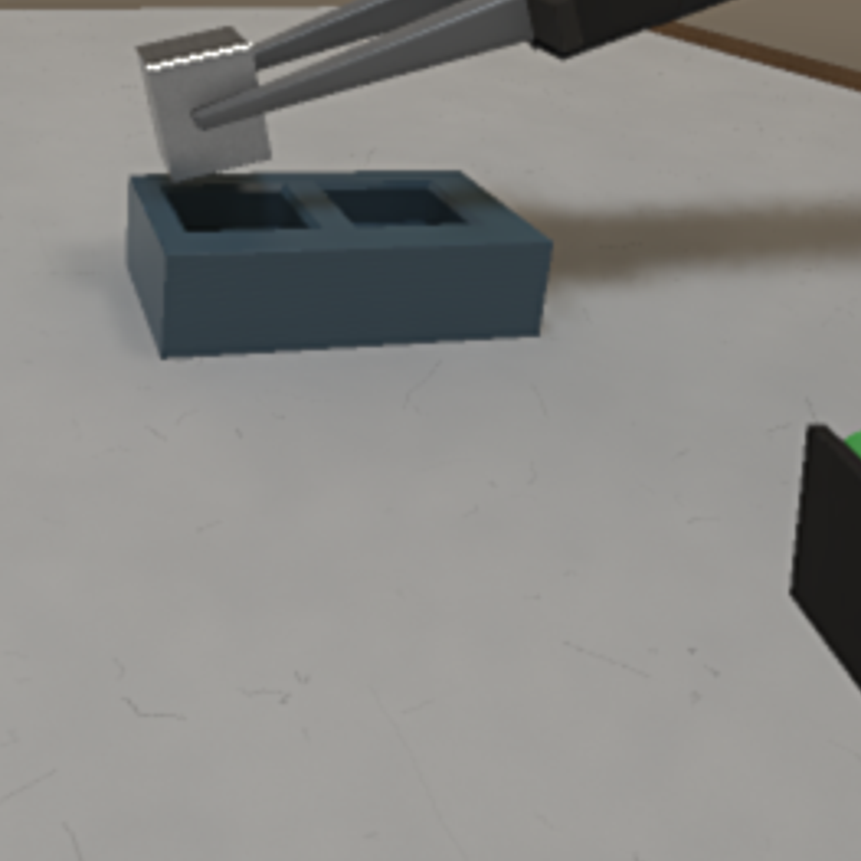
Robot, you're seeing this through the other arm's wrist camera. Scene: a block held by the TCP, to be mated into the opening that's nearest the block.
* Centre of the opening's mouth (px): (237, 205)
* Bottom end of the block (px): (214, 156)
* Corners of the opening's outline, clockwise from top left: (165, 186), (280, 184), (314, 226), (188, 229)
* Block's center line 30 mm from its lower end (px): (195, 62)
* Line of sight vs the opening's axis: 70 degrees
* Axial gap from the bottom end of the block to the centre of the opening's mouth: 10 mm
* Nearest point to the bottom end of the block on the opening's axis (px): (239, 173)
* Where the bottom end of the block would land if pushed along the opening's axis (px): (212, 187)
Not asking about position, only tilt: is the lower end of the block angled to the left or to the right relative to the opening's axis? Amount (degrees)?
Right, 14 degrees
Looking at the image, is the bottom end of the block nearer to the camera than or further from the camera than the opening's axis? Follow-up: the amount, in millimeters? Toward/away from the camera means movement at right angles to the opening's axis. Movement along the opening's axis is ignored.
Hard to tell from this view: probably between 5 mm further and 17 mm further. I'd look again from closer, or from another side.
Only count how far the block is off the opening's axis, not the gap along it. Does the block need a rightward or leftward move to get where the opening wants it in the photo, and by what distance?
Rightward, 8 mm
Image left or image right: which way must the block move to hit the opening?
Image right
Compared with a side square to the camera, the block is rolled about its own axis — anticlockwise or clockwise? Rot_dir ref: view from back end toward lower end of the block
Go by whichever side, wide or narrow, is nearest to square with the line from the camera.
Anticlockwise
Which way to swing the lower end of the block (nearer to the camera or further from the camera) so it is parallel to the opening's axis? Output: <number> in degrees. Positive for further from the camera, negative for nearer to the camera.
-2
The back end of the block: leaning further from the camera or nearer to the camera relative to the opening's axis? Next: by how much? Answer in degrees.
Nearer, 2 degrees
